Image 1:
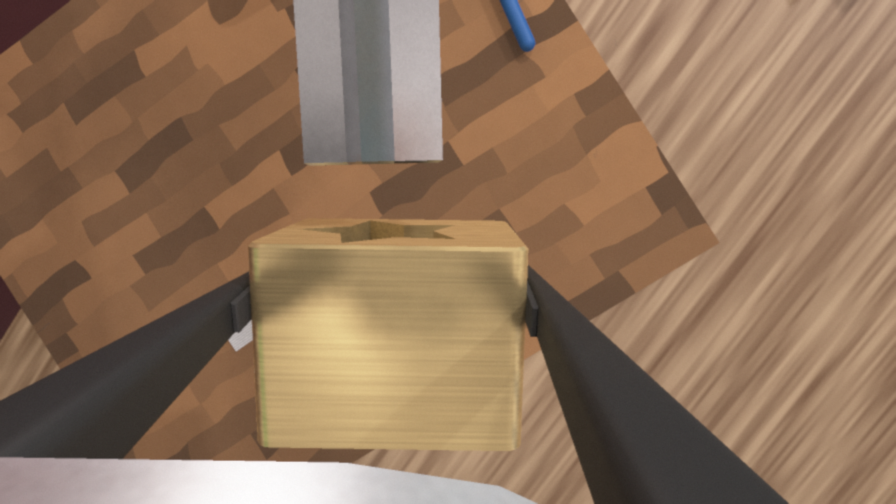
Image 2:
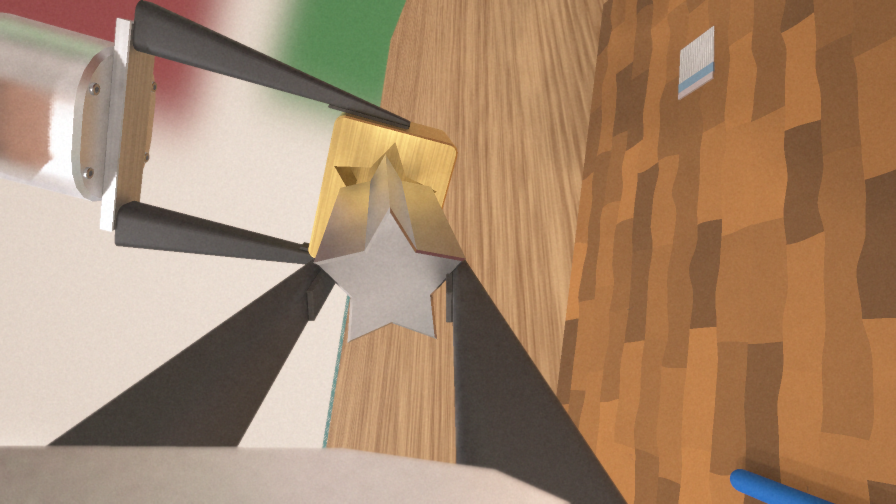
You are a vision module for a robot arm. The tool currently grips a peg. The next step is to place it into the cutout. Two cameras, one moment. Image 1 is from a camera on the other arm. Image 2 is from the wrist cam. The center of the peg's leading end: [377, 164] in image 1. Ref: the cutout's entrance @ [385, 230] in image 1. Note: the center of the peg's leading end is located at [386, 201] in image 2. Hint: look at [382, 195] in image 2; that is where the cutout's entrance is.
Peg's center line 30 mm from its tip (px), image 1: [372, 45]
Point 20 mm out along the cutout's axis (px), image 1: [384, 154]
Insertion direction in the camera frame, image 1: [-0.01, 0.98, 0.17]
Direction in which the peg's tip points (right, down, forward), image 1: [0.02, 0.99, 0.16]
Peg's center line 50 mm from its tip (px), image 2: [388, 235]
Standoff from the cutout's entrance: 17.6 mm
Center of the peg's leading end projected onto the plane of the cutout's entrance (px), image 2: [386, 191]
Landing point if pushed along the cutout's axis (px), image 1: [377, 229]
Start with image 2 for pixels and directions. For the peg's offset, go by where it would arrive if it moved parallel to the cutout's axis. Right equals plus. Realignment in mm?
-1.9 mm
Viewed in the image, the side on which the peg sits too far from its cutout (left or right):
Right
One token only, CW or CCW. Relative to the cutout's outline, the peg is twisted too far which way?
CCW
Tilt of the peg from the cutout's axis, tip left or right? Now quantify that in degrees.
Left, 1.2°
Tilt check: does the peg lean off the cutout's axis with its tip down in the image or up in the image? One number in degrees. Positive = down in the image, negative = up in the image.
+1.9
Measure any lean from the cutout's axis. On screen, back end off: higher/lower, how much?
Higher, 1.9°
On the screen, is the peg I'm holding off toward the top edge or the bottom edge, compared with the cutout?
top
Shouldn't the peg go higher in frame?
No
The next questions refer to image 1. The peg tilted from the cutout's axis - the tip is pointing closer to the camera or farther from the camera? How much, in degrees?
Closer, 0.9°
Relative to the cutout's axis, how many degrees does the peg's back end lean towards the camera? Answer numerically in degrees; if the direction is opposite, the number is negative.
-0.9
